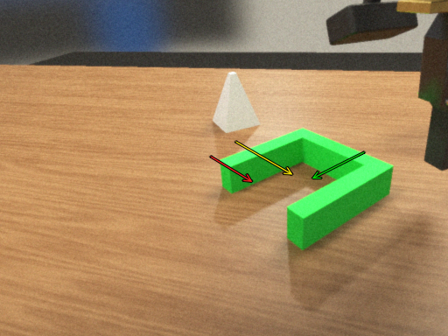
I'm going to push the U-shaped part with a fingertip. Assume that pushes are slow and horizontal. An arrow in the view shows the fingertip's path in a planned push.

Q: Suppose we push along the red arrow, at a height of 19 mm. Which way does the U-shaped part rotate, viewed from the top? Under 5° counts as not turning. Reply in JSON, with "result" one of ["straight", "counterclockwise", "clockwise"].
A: {"result": "counterclockwise"}
